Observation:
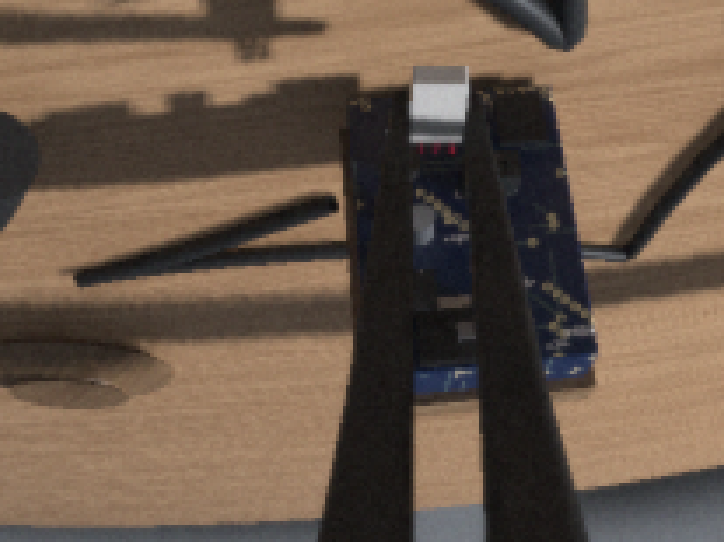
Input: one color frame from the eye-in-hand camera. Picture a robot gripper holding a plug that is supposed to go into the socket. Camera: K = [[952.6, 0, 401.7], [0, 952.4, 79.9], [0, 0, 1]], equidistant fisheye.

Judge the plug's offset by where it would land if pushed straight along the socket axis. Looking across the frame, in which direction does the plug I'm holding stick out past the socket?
To the left.
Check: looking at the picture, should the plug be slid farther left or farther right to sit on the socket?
Farther right
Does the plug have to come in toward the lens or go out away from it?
out
